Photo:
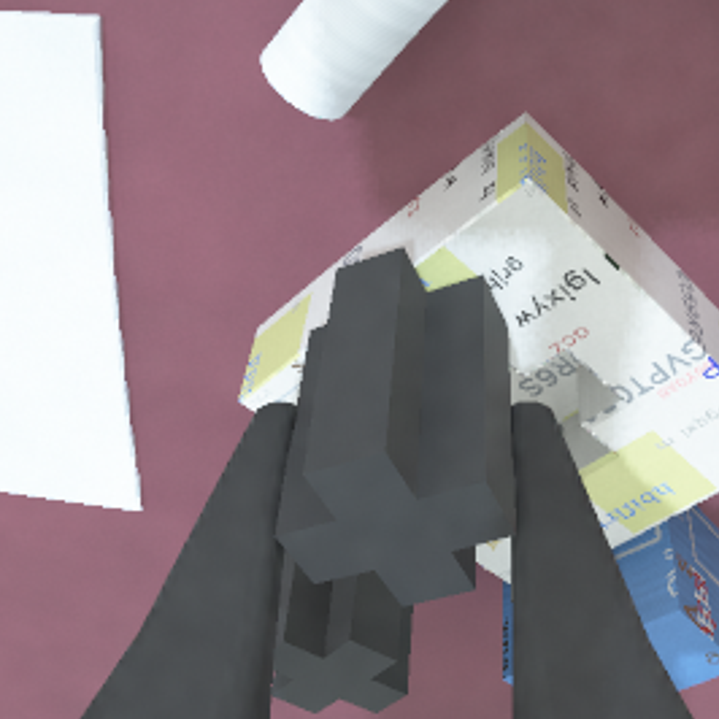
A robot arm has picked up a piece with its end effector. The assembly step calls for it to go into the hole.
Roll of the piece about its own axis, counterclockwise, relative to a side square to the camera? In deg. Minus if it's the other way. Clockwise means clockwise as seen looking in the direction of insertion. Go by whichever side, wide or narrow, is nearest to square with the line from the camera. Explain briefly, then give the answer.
Across its leading end, its midline runs from [325, 354] to [496, 301]
Square to the camera, that would run from [315, 321] to [501, 335]
So it's rolled about 27° counterclockwise
=> 27

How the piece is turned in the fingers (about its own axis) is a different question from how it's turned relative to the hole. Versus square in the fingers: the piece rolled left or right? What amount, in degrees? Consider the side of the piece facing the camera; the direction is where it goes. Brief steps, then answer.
Across its leading end, its midline runs from [325, 354] to [496, 301]
Square in the fingers, that would run from [316, 330] to [502, 326]
So it's rolled about 20° left
=> left, 20 degrees

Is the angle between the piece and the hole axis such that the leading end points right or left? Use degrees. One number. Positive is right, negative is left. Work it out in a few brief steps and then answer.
Leading end at [408, 328]
30 mm back along its center line: [397, 488]
If it were straight, that would be at [391, 490]
The difference has a component of 6.1 px right
At about 8.35 px/mm, that's 6.1 / 8.35 = 0.7 mm
Its back end leans asin(0.7 / 30) = 1° that way, so its leading end points left
=> -1

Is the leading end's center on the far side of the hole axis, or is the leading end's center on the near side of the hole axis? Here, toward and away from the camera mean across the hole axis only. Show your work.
Leading end at [408, 328], hole at [519, 426]
Gap along the axis ≈ 1.2 mm
Pushed straight in, it lands at [409, 322]
Its miss has a component of 99.5 px to the near side
Scale that way ≈ 4.99 px/mm
Offset = 99.5 / 4.99 = 19.9 mm
=> near side

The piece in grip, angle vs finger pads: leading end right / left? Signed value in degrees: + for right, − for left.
-1

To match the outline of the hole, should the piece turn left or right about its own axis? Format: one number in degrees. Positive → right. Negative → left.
-22

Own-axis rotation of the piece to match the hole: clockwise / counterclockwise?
counterclockwise
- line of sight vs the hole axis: 45 degrees
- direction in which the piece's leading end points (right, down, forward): [-0.02, -0.70, 0.71]
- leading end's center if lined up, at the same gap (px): [519, 432]
